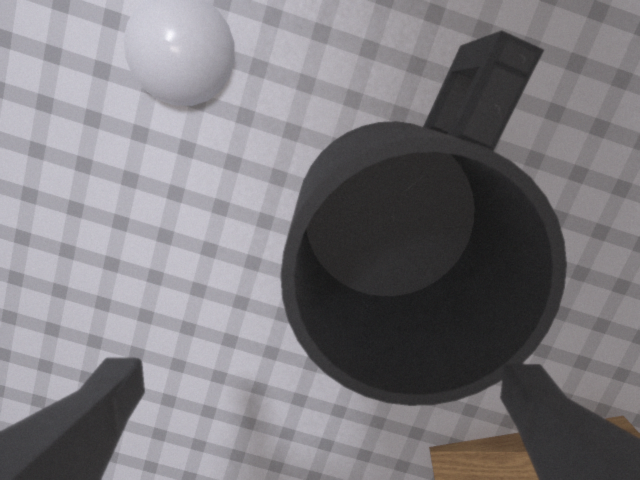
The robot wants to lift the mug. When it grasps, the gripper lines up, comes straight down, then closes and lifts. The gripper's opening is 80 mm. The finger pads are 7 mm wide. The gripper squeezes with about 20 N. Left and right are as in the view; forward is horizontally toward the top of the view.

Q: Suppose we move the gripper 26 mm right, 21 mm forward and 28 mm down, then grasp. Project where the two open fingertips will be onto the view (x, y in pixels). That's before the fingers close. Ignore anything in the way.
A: [269, 249] and [572, 253]

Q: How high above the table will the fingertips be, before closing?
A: 68 mm

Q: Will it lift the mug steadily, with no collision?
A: Yes
